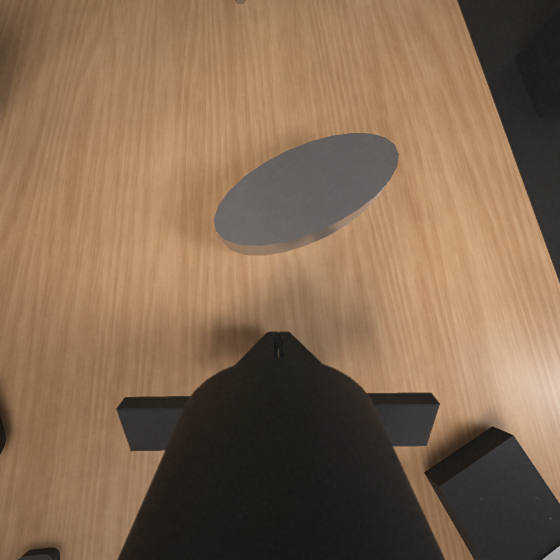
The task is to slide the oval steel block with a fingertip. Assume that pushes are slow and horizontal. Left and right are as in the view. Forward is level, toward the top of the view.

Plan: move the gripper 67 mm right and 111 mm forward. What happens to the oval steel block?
It slides, and turns counterclockwise by about 15° (seen from above).
